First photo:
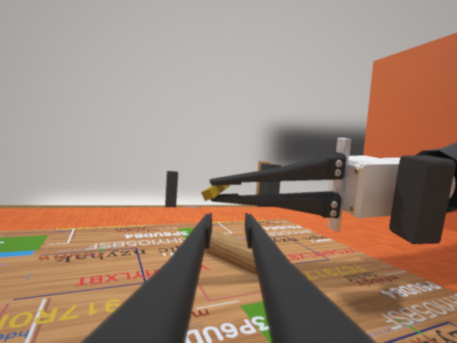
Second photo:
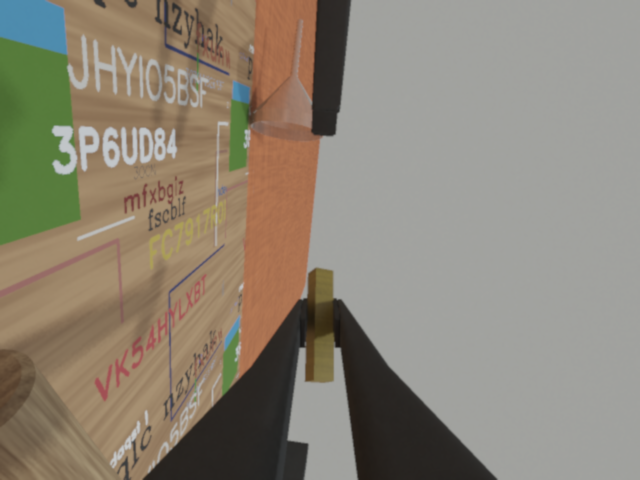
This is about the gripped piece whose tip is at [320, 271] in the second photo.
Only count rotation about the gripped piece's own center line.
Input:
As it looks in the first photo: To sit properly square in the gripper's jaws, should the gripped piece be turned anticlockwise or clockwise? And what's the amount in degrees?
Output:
26° clockwise
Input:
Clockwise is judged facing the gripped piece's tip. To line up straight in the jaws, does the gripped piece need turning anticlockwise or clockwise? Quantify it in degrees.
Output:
26° clockwise
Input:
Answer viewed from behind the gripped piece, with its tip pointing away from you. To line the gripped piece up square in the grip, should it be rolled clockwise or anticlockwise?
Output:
anticlockwise
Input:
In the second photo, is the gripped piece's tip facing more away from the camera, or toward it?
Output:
away
